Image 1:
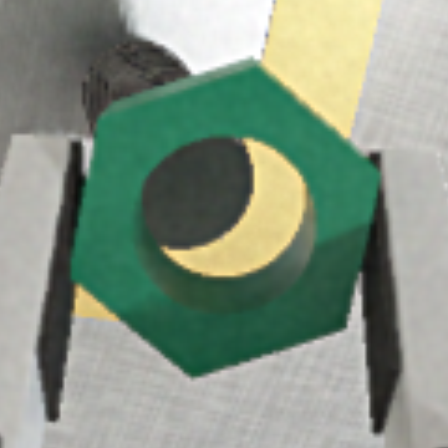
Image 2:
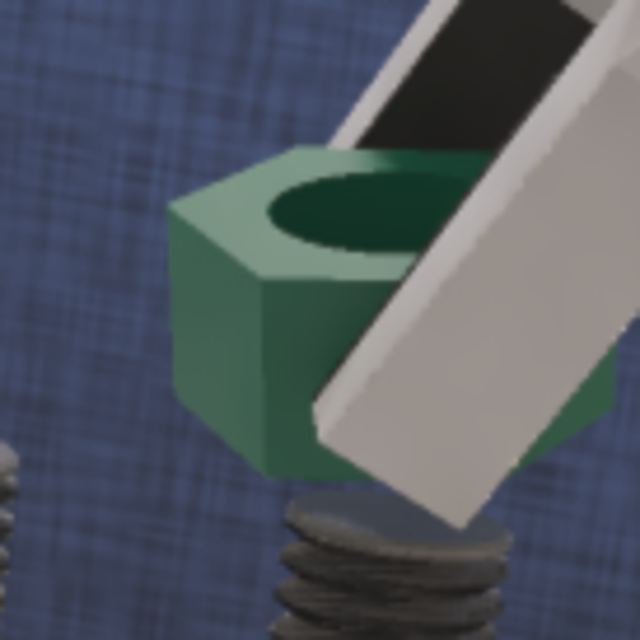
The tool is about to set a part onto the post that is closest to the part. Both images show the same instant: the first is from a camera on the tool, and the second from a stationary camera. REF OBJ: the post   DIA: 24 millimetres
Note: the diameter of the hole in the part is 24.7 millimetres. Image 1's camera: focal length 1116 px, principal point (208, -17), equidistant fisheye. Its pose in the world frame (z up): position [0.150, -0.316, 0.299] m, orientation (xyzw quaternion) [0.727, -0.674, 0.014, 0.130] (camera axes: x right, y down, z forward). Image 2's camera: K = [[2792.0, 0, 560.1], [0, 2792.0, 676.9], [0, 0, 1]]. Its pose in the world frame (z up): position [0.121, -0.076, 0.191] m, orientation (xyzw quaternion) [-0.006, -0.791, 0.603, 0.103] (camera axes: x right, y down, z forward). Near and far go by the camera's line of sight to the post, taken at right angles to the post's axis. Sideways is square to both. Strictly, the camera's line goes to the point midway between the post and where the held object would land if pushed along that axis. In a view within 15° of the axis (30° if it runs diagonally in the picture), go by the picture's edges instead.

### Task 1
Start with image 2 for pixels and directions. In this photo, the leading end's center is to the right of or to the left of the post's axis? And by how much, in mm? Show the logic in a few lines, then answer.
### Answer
Leading end at (394, 404), post at (401, 516)
Gap along the axis ≈ 10.5 mm
Pushed straight on, it lands at (379, 505)
Its miss has a component of 23.0 px to the left
Scale that way ≈ 9.87 px/mm
Offset = 23.0 / 9.87 = 2.3 mm
Final answer: Left, 2.3 mm
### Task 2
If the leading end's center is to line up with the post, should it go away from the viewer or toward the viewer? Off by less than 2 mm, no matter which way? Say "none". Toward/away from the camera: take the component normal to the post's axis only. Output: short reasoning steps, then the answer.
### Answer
Image 2: leading end at (394, 404), post at (401, 516)
Image 1: leading end at (223, 198), post at (185, 186)
Let g be the gap along the axis, d the offset away from image 2's camera, and s the offset to the right in image 2
s ≈ -2.3 mm
In image 2 it looks 11.0 mm out along the axis: 0.98 g + 0.2 d = 11.0
In image 1 it looks 4.2 mm across the axis (right is positive): 0.8 d - 0.6 s = 4.2
Solving: g = 10.5 mm, d = 3.5 mm
Final answer: Toward
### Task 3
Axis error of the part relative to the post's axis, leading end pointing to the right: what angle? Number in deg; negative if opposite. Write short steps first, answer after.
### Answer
Leading end at (394, 404)
20 mm back along its center line: (393, 215)
If it were straight, that would be at (422, 207)
The difference has a component of 26.6 px to the left
At about 10.18 px/mm, that's 26.6 / 10.18 = 2.6 mm
Its back end leans asin(2.6 / 20) = 7° that way, so its leading end points to the right
Final answer: 7
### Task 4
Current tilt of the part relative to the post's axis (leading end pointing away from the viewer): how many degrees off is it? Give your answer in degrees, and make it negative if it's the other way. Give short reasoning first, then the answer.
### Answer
If it were straight, the part would be seen about 80° from end-on
It's seen about 67° from end-on
Its back end leans 80 - 67 = 13° toward the viewer, so its leading end points away from the viewer
Final answer: 13
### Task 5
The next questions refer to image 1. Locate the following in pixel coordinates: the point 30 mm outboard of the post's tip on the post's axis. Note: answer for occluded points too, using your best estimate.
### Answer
(225, 261)
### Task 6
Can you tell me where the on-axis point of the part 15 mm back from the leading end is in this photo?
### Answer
(223, 218)
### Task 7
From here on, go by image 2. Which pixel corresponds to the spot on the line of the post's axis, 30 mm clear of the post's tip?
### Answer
(444, 219)
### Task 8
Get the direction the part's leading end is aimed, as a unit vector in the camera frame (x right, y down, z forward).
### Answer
[-0.03, 0.88, 0.48]
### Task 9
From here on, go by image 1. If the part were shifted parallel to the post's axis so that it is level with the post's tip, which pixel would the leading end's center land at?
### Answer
(209, 175)
